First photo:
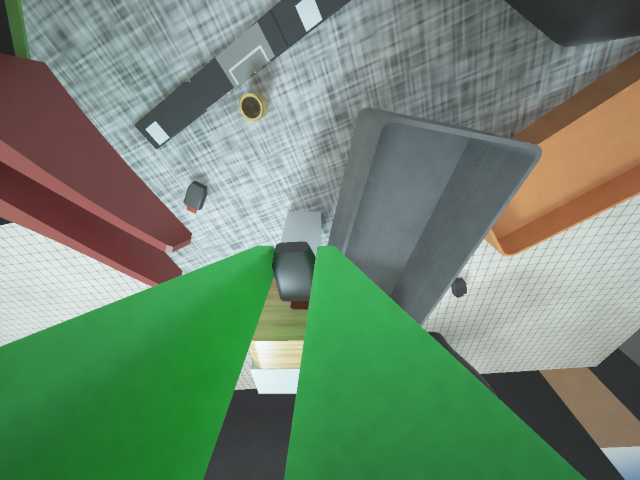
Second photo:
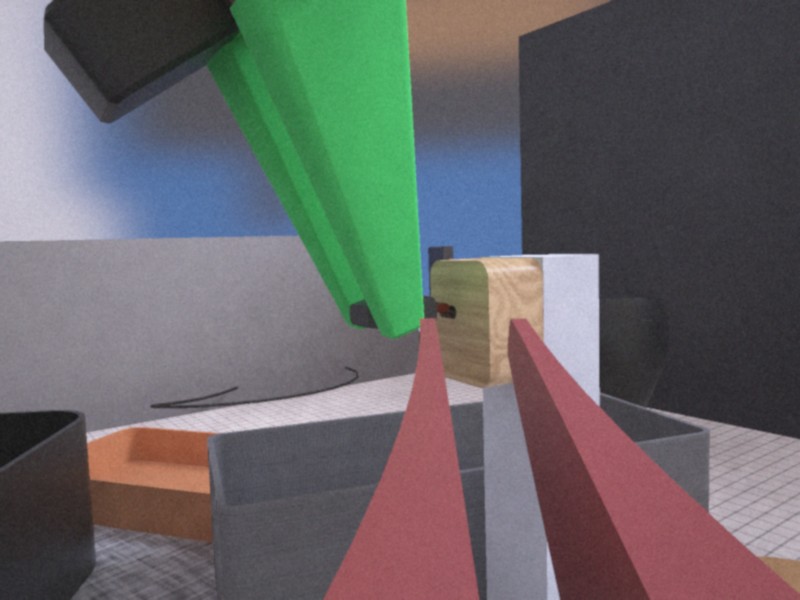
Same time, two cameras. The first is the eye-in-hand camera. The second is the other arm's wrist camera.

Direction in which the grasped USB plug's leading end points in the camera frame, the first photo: [0.07, 0.83, 0.56]
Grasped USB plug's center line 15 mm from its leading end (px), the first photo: (297, 278)
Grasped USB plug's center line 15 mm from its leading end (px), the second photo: (400, 311)
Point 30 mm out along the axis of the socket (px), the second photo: (359, 319)
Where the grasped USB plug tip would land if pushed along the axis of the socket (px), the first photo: (301, 308)
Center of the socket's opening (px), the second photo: (447, 311)
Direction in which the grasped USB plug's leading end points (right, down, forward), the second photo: [0.84, -0.08, 0.54]
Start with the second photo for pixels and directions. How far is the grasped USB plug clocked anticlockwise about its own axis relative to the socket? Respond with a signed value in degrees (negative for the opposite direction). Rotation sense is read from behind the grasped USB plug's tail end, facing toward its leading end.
-1.5
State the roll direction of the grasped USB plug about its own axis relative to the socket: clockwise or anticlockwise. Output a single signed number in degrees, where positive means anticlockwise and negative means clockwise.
-1.5
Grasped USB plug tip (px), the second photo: (441, 306)
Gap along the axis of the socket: 2 mm
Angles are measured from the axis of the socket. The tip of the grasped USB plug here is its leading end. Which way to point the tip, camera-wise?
Toward the camera.
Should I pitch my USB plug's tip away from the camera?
No.
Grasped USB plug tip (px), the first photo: (301, 305)
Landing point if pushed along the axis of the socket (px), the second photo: (447, 305)
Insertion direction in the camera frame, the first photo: [0.01, 0.82, 0.57]
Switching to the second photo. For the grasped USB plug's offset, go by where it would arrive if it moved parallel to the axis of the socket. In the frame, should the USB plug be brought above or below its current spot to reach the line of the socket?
Below
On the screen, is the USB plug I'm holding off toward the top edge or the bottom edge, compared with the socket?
top
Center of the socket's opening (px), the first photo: (301, 305)
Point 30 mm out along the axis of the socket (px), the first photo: (297, 246)
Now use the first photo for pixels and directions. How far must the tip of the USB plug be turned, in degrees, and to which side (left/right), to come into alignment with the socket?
3.8 degrees, left
